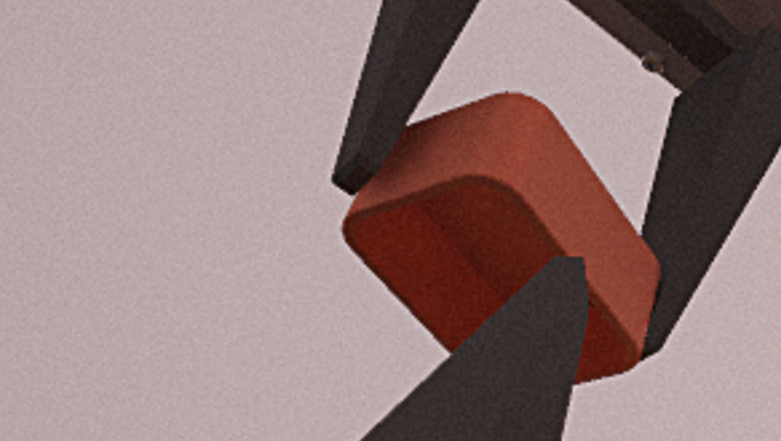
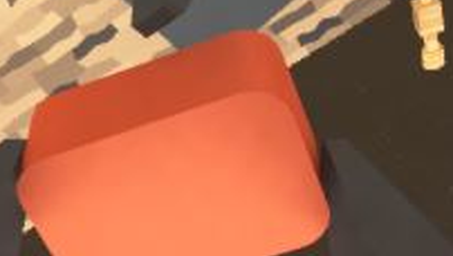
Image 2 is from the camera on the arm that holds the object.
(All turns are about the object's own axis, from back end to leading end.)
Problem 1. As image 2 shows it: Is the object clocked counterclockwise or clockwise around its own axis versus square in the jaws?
Counterclockwise
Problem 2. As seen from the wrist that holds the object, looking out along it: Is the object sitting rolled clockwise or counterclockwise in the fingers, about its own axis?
Counterclockwise
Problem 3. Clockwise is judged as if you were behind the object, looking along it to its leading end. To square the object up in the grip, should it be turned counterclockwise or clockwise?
Clockwise
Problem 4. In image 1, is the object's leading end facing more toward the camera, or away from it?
Toward
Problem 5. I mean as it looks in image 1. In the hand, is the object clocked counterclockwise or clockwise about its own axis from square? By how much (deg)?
Clockwise, 22°
